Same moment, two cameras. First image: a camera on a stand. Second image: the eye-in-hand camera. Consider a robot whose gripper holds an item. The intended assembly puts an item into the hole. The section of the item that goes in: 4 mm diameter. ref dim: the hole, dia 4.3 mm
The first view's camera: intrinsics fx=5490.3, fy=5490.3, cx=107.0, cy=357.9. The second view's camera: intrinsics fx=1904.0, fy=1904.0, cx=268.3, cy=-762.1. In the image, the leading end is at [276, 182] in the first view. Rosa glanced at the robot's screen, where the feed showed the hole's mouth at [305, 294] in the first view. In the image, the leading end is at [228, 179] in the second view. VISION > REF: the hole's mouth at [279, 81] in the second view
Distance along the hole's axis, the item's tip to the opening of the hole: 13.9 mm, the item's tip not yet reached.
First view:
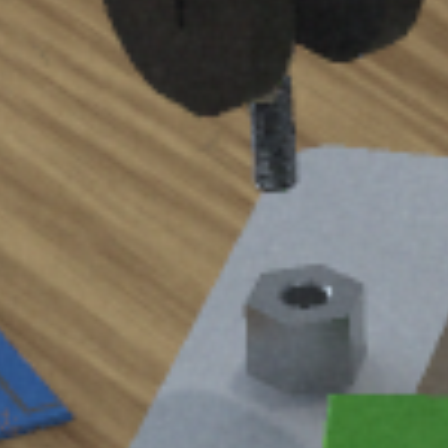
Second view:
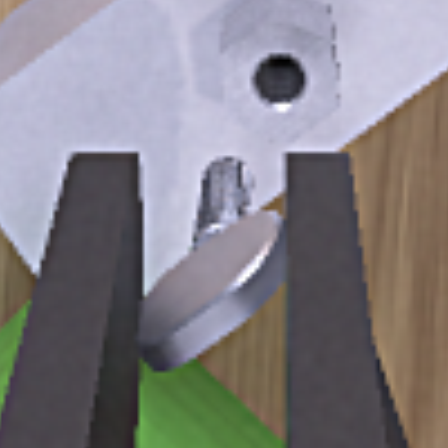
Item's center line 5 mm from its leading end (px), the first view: [273, 134]
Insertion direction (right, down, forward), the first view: [0.04, 0.85, 0.52]
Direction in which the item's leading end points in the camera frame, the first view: [0.07, 0.83, 0.56]
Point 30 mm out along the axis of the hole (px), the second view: [282, 270]
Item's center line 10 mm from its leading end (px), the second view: [218, 249]
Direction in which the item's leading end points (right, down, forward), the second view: [0.05, -0.02, 1.00]
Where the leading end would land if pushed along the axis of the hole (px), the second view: [231, 99]
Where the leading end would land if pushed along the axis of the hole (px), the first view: [280, 316]
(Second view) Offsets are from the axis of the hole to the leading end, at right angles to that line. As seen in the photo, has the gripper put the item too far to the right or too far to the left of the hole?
It has put it too far to the left.
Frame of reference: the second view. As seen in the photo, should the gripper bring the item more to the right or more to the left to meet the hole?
It should bring it more to the right.
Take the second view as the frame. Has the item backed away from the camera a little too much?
Yes
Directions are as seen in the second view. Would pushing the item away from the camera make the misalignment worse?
Yes
